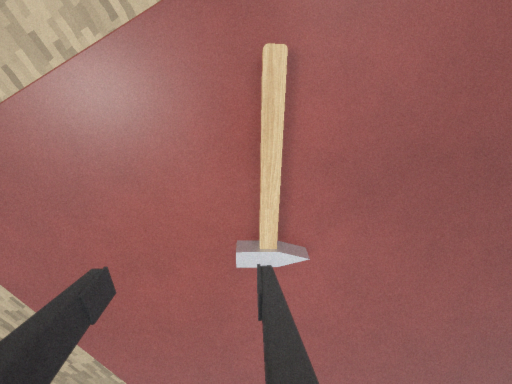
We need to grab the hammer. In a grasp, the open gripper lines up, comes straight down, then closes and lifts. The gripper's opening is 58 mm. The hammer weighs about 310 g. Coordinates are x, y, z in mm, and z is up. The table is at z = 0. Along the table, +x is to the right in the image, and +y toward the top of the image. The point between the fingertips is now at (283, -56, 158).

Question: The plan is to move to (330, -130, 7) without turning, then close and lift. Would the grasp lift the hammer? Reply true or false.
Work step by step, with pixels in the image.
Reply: Open fingertips: (244, 229) and (293, 228)
Their height above the table: 7 mm
Way in: clear.
The fingers overlap it by 10 mm from their tips.
Width at the pads: 19 mm
Once gripped, the pads press on it head-on.
Weight: about 310 g
Center of mass: (265, 243), 17 mm horizontally from the middle of where it's gripped
The pads can hold that.
Answer: true

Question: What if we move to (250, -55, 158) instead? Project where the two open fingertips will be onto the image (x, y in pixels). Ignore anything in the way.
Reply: (27, 278) and (174, 275)

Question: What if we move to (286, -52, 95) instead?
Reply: (171, 202) and (259, 201)

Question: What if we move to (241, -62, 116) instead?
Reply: (84, 234) and (183, 232)
